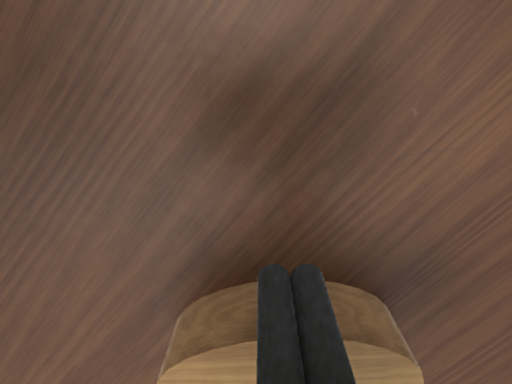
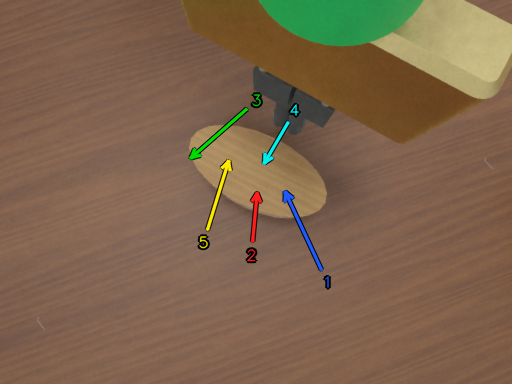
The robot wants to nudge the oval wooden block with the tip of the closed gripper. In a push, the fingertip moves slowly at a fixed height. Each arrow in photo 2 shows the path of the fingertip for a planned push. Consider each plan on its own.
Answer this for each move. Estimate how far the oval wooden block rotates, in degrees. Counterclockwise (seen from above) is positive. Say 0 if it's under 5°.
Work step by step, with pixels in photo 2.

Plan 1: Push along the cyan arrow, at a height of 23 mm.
Center of mass: (257, 174)
Path: (287, 122) to (264, 162)
Looking along the push, its line passes 1 mm left of the center of mass.
That leaves almost no lever to turn it.
Answer: 0

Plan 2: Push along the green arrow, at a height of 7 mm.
Center of mass: (257, 174)
Path: (246, 109) to (191, 157)
Looking along the push, its line passes 45 mm right of the center of mass.
Pushing on the right turns it counterclockwise.
Answer: 25
